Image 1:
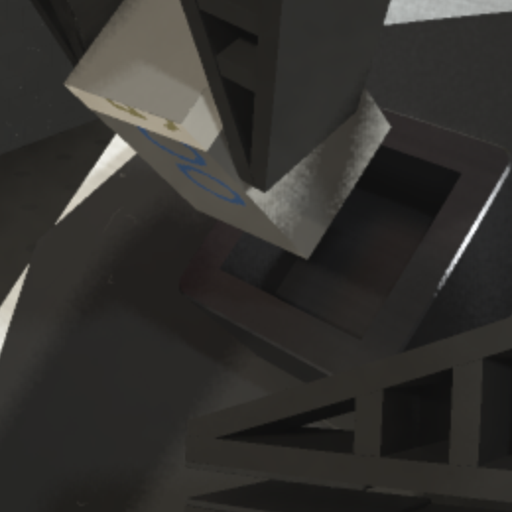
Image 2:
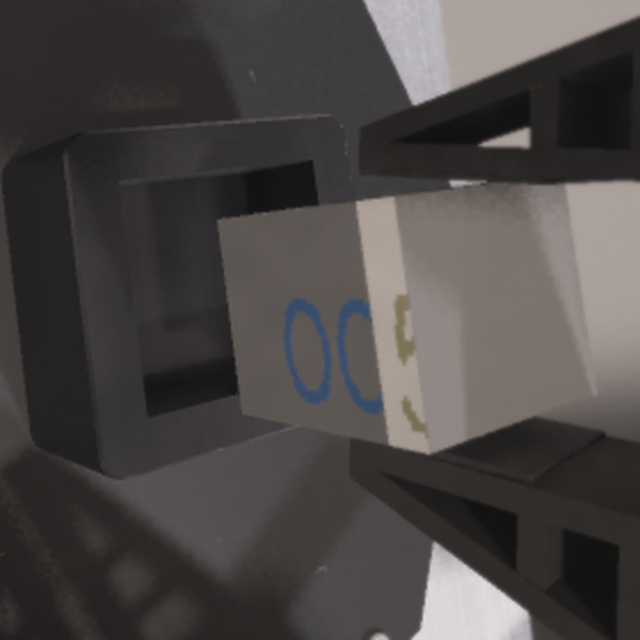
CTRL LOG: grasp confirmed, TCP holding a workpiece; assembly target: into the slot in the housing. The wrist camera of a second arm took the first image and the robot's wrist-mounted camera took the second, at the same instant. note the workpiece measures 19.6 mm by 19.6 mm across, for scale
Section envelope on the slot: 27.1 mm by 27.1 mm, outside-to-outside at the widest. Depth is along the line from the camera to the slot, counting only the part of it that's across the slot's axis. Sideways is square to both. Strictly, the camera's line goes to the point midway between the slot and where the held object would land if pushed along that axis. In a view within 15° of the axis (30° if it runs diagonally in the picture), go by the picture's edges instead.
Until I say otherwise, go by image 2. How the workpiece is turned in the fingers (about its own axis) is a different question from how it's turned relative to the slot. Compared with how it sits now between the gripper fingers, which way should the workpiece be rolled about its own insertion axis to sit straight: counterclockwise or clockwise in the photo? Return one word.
clockwise

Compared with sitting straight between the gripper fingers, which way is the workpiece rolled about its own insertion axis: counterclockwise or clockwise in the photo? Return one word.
counterclockwise

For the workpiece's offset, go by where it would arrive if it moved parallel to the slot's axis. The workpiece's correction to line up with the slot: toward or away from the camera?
Away

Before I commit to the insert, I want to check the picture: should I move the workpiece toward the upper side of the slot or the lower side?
Move it toward the upper side in the picture.

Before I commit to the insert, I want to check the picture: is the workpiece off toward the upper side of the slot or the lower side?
It's off toward the lower side in the picture.
